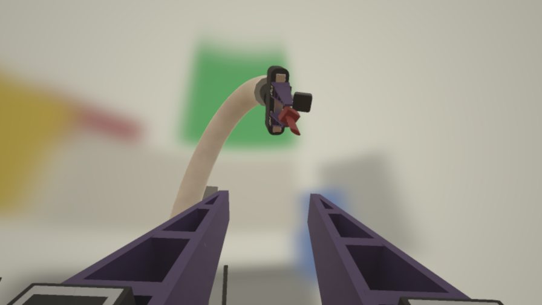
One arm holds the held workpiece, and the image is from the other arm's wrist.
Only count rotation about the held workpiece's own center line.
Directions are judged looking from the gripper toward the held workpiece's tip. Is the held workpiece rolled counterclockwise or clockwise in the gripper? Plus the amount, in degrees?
31° counterclockwise

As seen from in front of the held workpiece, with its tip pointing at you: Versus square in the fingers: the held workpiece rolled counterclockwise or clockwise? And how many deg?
31° clockwise

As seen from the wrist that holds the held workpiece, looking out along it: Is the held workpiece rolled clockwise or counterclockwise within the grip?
Counterclockwise

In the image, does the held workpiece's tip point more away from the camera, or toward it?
Toward

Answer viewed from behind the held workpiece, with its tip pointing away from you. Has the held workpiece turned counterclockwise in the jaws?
Yes
